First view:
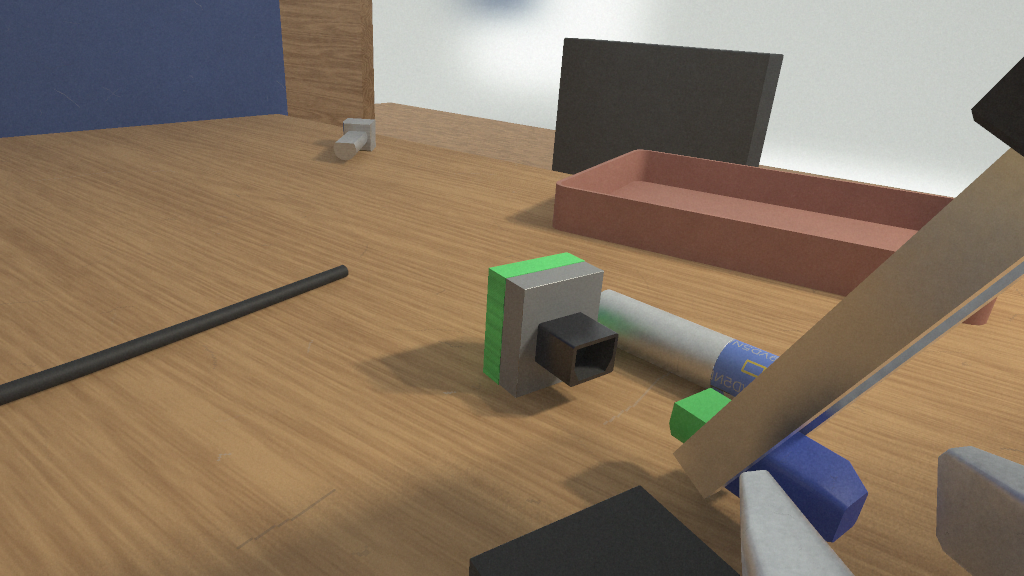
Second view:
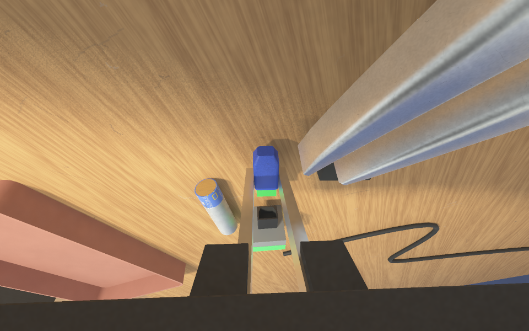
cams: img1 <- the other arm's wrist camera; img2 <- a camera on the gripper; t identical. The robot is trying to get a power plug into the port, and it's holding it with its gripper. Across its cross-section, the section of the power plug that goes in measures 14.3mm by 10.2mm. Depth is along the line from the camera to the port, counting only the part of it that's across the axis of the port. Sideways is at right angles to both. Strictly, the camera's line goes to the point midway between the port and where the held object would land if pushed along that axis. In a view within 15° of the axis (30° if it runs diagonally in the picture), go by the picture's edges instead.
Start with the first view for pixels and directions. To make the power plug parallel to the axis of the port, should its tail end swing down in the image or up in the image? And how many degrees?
1° up

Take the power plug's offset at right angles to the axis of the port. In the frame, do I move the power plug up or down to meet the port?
down

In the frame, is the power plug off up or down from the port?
up
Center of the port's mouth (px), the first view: (594, 359)
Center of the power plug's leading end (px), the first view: (687, 411)
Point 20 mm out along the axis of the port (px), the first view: (646, 393)
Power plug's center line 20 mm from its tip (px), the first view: (758, 457)
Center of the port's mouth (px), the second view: (267, 212)
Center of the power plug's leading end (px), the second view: (266, 191)
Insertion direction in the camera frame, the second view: [-0.01, 0.68, 0.73]
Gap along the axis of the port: 32.4 mm
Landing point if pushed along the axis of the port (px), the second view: (266, 213)
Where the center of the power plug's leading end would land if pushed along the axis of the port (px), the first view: (598, 355)

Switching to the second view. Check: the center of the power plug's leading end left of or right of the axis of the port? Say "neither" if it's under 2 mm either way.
neither

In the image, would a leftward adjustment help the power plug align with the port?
No
